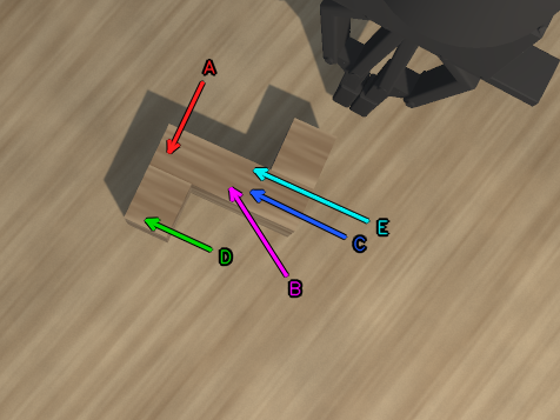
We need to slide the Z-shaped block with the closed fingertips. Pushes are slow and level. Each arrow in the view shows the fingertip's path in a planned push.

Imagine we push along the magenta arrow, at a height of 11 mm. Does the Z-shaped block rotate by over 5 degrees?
Yes.
